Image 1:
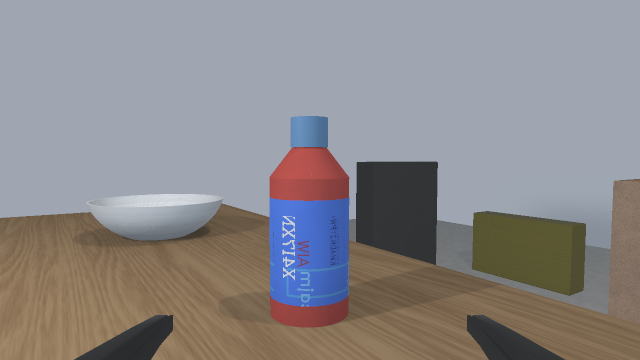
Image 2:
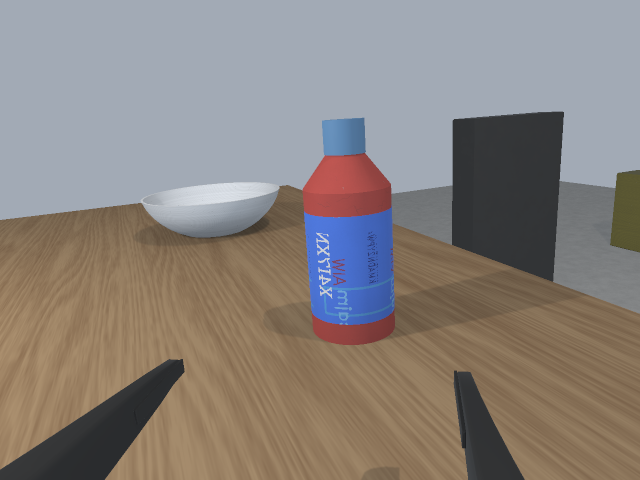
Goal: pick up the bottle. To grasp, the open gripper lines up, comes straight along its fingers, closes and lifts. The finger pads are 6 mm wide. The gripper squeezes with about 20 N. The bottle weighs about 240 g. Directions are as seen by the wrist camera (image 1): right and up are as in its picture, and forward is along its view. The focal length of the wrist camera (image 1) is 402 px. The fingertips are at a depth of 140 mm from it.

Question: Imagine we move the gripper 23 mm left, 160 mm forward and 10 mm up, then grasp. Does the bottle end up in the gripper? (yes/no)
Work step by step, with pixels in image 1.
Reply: Open fingertips: [220, 232] and [357, 233]
Their height above the table: 62 mm
Way in: clear.
The fingers overlap it by 24 mm from their tips.
Width at the pads: 57 mm
Once gripped, the pads press on it about 15° from head-on.
Weight: about 240 g
Center of mass: [309, 232]
The pads can hold that.
Answer: yes

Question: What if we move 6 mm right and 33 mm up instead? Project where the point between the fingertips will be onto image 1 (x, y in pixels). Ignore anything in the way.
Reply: [335, 228]

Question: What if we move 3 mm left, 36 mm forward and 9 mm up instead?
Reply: [312, 273]
